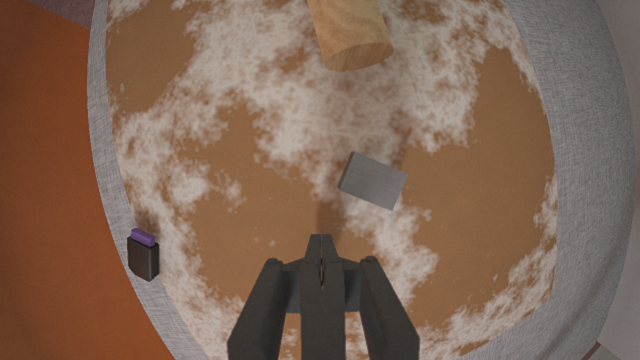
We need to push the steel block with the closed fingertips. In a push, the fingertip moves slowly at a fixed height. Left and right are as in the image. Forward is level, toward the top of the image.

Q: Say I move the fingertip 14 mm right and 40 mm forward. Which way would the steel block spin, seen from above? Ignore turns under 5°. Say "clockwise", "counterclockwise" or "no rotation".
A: clockwise

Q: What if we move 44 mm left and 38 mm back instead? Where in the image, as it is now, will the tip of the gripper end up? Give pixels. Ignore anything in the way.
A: (254, 300)

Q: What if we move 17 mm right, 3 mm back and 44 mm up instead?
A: (362, 295)
